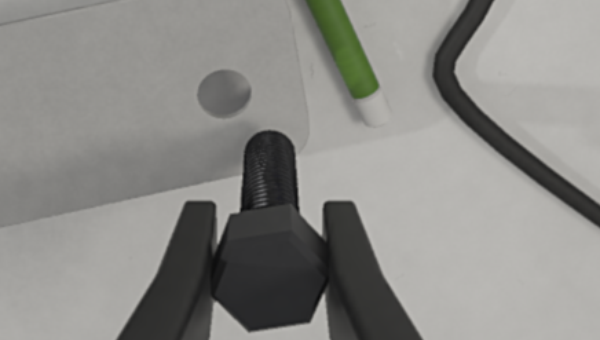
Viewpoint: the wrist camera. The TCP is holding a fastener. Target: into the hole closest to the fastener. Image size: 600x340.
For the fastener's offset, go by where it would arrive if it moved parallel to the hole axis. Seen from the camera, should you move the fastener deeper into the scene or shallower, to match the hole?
Shallower

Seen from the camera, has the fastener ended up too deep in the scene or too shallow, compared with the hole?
Too deep

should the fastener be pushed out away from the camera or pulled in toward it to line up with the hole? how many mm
pulled in toward the camera, 9.3 mm

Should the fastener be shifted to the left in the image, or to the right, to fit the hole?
It should be shifted to the left.

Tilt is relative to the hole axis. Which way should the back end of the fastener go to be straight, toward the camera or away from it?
Away from the camera, by 7.0°.

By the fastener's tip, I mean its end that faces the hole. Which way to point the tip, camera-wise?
Toward the camera.

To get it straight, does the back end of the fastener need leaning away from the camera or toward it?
Away from the camera

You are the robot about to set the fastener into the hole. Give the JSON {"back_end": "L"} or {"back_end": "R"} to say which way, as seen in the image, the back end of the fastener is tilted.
{"back_end": "L"}

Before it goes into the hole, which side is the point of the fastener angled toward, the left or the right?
It's angled toward the right.
